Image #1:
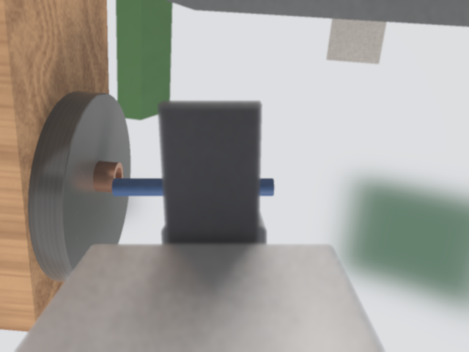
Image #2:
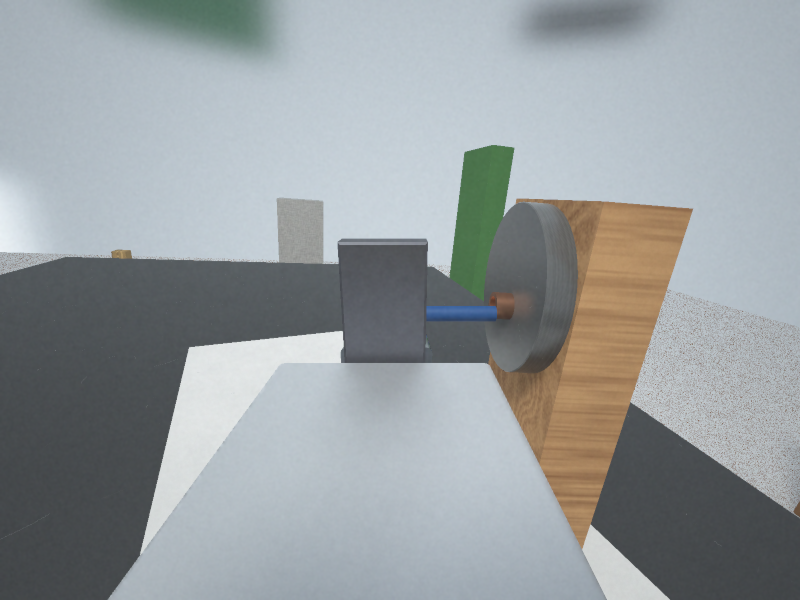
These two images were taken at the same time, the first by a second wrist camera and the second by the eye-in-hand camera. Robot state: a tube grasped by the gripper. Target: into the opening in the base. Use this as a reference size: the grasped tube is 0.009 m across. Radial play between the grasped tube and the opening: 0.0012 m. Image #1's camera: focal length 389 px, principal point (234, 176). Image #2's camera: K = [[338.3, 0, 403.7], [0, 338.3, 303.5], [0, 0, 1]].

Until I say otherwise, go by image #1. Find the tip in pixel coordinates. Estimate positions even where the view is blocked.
(114, 187)

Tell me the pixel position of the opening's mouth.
(118, 177)

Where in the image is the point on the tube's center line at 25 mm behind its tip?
(164, 187)

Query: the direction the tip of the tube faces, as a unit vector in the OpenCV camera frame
[-1.00, 0.00, 0.00]

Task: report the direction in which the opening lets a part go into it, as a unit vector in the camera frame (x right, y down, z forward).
[-1.00, -0.08, 0.01]

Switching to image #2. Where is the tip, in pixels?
(495, 313)

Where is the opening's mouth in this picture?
(492, 305)

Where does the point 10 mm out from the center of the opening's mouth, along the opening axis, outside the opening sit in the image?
(476, 304)

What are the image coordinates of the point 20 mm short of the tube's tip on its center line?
(460, 313)

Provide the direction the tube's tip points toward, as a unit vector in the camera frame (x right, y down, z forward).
[1.00, 0.00, 0.00]

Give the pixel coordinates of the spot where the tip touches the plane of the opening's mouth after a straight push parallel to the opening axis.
(499, 313)

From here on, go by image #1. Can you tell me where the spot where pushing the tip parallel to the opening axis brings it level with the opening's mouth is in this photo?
(108, 186)

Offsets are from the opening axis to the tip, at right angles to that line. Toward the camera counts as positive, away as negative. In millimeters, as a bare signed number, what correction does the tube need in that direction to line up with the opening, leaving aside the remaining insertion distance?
-14.5

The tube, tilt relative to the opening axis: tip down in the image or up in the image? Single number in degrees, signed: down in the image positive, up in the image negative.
5

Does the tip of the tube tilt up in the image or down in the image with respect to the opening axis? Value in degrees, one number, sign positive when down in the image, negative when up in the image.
5
